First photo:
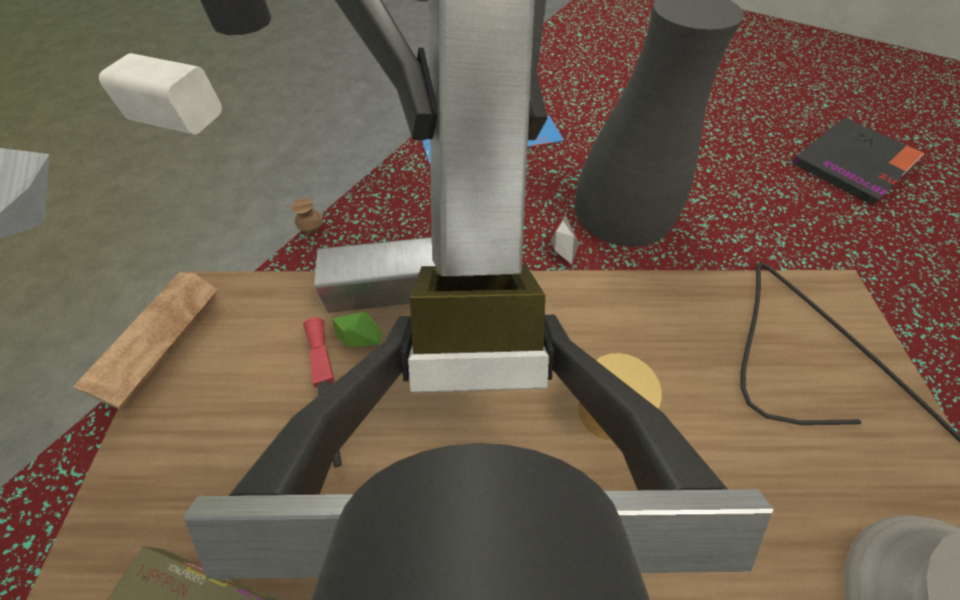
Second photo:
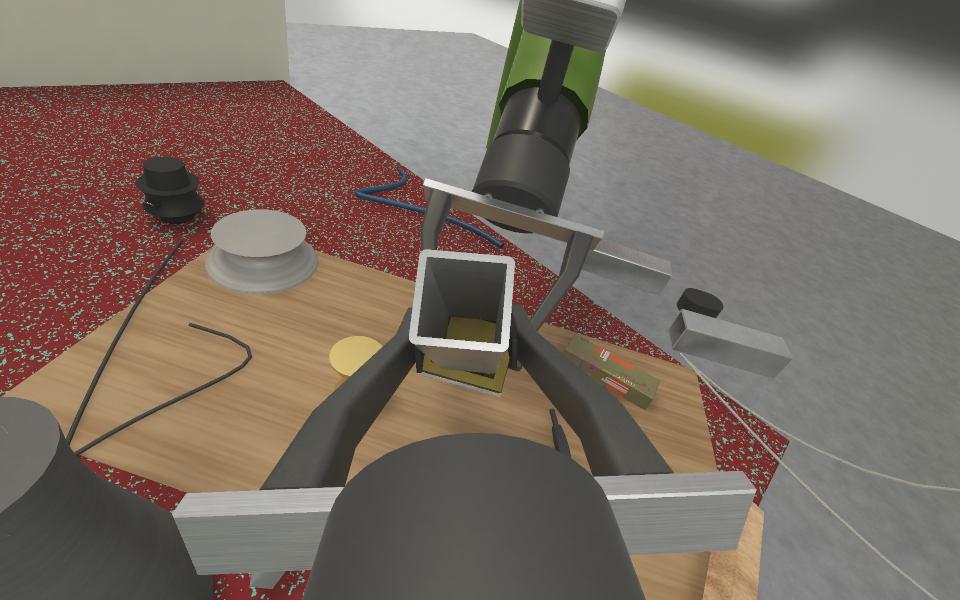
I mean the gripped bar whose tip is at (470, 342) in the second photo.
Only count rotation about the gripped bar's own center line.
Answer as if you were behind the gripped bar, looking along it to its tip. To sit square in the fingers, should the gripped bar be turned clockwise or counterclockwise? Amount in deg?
7° counterclockwise
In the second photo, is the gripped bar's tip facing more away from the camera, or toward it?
Away
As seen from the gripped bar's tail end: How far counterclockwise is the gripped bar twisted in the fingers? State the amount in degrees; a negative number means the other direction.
-7
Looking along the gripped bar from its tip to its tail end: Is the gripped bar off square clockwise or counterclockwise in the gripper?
Counterclockwise
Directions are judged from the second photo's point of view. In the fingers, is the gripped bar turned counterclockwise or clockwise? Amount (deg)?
7° clockwise
